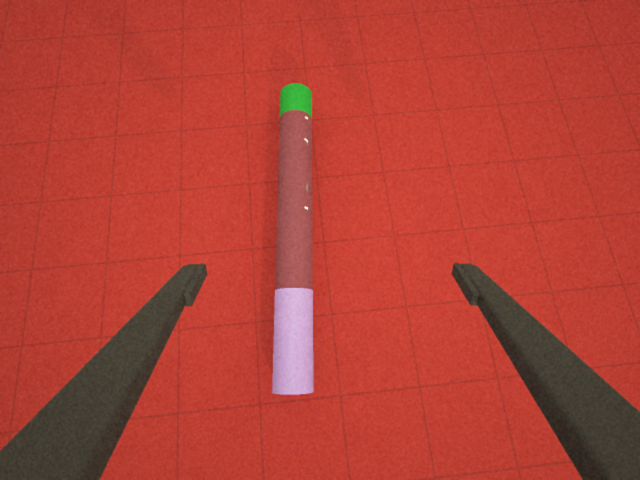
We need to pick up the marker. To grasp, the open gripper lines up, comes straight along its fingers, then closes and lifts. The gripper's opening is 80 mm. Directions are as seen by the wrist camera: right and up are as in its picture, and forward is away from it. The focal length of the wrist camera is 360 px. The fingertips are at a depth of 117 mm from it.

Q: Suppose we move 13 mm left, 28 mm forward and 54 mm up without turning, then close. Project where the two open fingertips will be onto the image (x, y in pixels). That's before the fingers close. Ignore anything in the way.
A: [195, 127] and [394, 128]

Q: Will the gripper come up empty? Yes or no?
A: Yes

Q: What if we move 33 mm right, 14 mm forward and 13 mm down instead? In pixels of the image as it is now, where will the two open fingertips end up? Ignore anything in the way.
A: [309, 301] and [527, 300]

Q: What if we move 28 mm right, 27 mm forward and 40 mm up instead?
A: [297, 162] and [495, 162]

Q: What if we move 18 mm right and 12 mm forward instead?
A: [268, 265] and [490, 265]

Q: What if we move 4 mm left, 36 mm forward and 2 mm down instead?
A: [224, 266] and [412, 265]

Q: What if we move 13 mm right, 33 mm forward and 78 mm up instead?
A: [263, 74] and [454, 74]
